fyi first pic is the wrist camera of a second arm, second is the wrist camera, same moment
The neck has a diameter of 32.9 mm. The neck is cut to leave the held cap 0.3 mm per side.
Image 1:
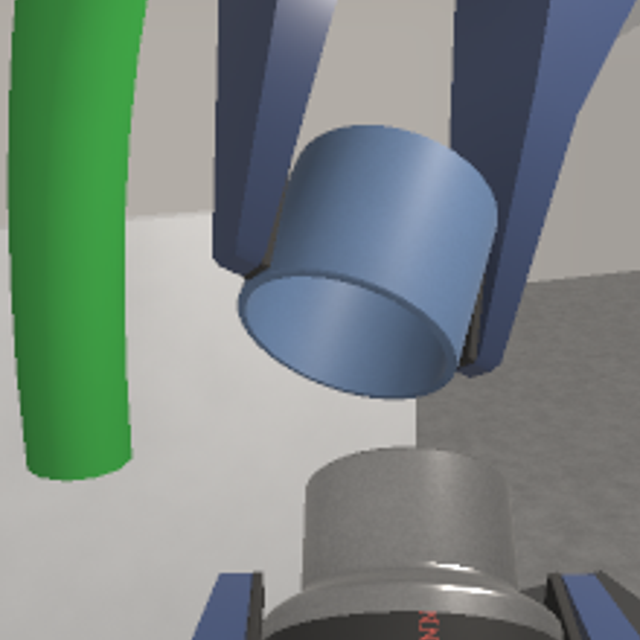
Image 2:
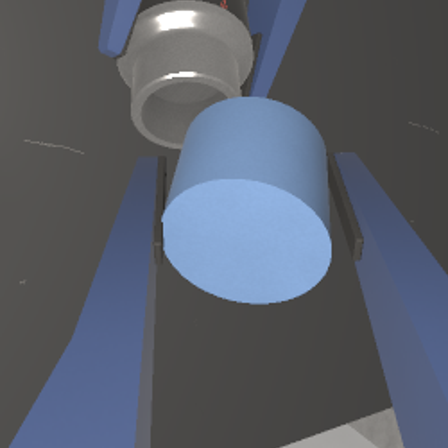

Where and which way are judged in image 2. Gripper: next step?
Swing the held cap's tail end 10.6° right and 12.5° to the far side, pivoting on its leading end. Shift the held cap 17 mm left and 4 mm to the far side. Then slide it straight on.
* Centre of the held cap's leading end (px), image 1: x=344, y=340
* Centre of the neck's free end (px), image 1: x=406, y=490
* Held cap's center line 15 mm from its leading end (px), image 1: x=370, y=267
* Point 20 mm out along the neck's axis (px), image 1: x=404, y=383
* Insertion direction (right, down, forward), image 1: [-0.03, 0.84, -0.53]
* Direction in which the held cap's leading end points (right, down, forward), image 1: [-0.31, 0.83, -0.47]
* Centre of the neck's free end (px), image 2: x=187, y=114
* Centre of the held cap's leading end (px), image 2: x=253, y=154
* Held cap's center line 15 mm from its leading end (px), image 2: x=249, y=196
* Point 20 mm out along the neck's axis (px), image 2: x=189, y=171
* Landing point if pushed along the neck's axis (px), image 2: x=246, y=100
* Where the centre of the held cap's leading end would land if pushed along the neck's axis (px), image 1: x=341, y=449
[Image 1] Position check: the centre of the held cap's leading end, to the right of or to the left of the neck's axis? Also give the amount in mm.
10 mm left
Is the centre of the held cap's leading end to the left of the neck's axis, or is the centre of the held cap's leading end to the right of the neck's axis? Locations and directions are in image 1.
Left
